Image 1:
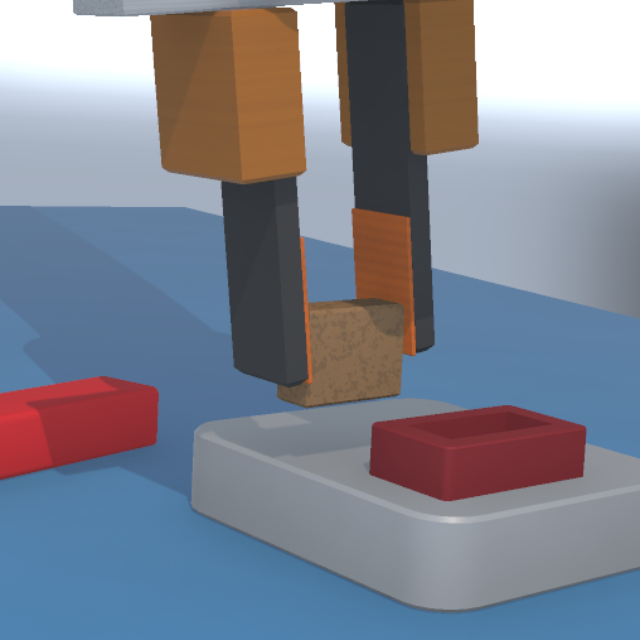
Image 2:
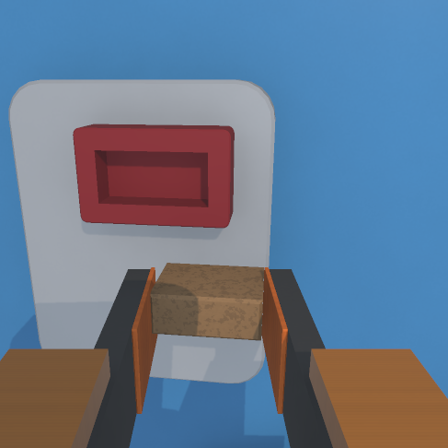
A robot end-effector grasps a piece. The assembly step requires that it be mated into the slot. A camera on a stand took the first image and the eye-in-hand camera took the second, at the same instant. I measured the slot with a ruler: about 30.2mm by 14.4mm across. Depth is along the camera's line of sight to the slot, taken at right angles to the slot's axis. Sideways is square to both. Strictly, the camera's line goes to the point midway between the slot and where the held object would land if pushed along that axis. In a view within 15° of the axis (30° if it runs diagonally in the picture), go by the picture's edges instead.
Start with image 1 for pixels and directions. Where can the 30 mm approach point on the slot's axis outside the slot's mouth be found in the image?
(490, 287)
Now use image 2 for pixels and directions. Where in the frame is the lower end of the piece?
(215, 281)
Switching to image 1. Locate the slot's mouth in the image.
(481, 424)
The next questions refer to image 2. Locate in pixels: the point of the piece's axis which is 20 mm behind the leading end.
(205, 316)
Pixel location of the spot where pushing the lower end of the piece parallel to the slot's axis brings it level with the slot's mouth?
(216, 278)
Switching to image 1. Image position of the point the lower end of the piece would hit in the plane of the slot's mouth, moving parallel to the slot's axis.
(338, 407)
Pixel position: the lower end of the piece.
(339, 398)
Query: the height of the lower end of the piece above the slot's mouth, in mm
2.1 mm
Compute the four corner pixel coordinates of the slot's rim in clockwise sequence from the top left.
(406, 425), (508, 411), (553, 424), (451, 439)
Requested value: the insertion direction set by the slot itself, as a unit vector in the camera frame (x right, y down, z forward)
[-0.06, 0.99, 0.12]
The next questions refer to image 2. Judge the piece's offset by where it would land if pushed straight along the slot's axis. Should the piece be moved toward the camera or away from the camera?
toward the camera
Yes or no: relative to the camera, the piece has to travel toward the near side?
Yes
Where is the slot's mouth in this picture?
(151, 178)
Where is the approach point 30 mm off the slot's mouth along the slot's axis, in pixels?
(114, 208)
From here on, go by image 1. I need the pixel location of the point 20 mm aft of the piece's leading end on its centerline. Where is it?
(343, 308)
